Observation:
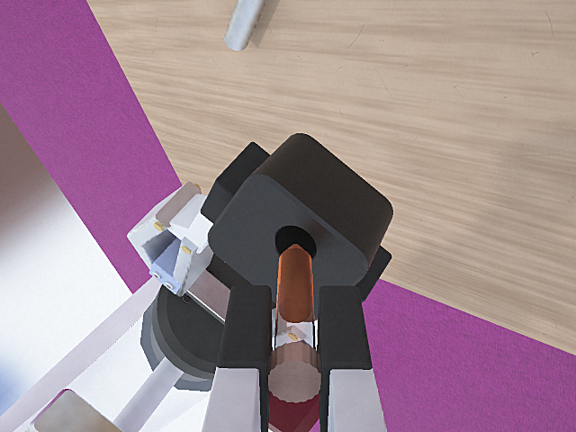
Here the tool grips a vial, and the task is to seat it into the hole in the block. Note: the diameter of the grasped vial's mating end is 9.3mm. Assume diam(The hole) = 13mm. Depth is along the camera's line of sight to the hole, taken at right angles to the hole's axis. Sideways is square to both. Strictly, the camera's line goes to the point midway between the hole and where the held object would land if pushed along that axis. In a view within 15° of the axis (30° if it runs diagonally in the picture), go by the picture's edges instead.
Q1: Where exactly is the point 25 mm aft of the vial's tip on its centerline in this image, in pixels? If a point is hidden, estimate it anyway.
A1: [295, 296]

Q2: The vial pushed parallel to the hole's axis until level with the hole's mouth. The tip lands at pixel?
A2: [296, 246]

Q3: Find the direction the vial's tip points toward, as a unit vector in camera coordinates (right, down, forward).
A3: [0.02, -0.46, 0.89]

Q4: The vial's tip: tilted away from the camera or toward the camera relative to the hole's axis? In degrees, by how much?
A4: Away, 13°

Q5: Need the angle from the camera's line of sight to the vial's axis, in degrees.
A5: 30°

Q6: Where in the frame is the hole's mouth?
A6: [294, 245]

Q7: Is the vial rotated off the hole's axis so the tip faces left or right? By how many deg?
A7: Left, 17°

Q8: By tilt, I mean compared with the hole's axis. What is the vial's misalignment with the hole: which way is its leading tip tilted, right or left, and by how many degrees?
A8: Left, 17 degrees

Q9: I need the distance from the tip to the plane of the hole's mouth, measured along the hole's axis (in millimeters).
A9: 1 mm

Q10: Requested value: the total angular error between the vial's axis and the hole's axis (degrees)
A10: 21°
